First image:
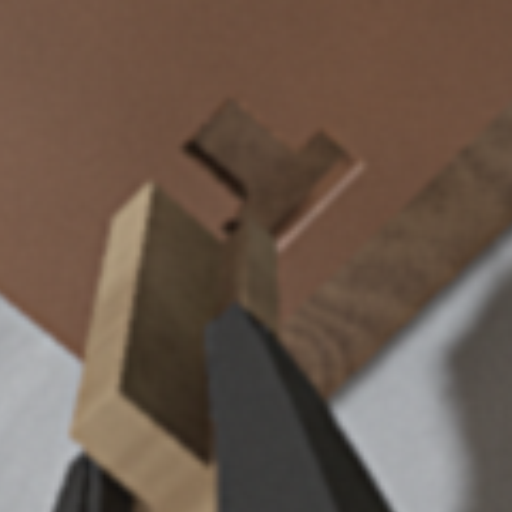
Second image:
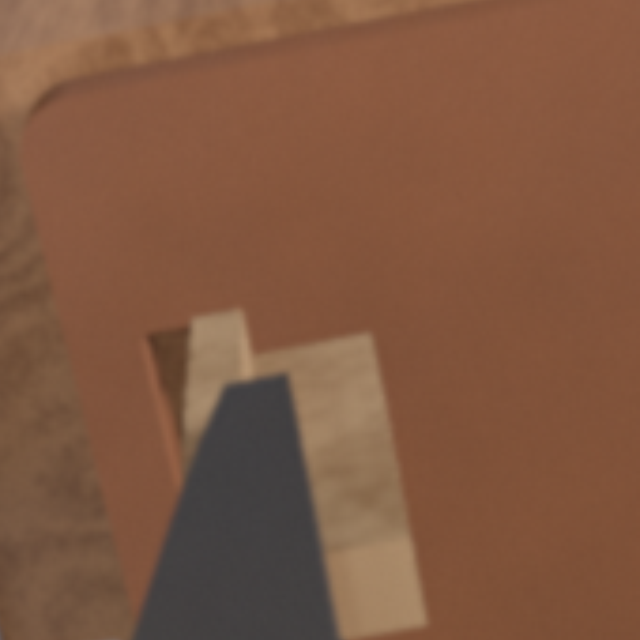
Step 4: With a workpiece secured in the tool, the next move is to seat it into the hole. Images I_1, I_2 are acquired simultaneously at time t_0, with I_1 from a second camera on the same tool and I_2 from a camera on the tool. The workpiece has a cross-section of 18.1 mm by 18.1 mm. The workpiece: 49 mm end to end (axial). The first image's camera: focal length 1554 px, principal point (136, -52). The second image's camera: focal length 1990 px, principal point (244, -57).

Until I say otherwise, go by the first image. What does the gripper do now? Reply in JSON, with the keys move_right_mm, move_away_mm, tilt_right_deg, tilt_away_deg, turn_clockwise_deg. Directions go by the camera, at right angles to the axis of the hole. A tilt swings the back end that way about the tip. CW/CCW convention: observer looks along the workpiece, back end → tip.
{"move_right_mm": 12.2, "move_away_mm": -1.3, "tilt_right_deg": 5, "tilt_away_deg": -2, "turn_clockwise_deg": 0}
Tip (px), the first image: (182, 242)
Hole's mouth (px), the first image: (260, 169)
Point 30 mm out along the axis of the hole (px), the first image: (279, 260)
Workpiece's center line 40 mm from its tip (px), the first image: (162, 415)
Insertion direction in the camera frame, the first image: [0.00, -0.25, 0.97]
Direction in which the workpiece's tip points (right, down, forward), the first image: [0.08, -0.30, 0.95]
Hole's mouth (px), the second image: (251, 403)
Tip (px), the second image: (293, 383)
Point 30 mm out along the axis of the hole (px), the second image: (251, 541)
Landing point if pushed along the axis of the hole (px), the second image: (290, 311)
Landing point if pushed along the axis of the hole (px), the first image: (178, 189)
